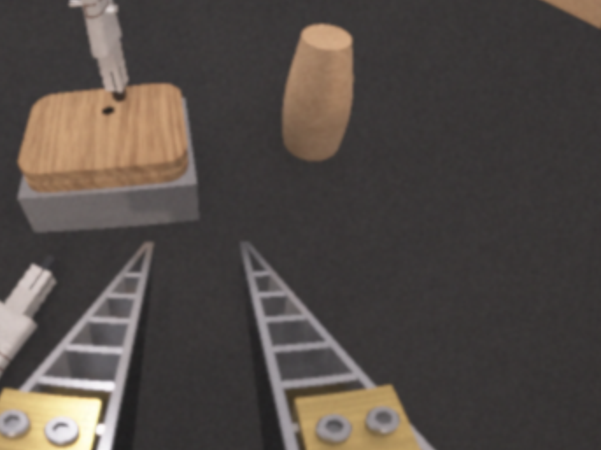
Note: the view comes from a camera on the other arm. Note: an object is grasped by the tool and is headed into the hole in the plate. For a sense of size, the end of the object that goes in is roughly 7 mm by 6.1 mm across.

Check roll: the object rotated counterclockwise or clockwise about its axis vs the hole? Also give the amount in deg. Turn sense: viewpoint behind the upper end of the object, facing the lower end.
Unclear from this view: probably between 51.0 deg clockwise and 5.0 deg clockwise. I'd look again from closer, or from another side.
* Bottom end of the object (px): [120, 98]
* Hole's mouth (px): [108, 110]
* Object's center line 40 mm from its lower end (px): [102, 23]
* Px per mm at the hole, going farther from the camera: 1.3
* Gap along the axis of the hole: 8 mm
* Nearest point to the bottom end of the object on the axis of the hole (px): [105, 98]
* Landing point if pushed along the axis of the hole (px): [122, 110]
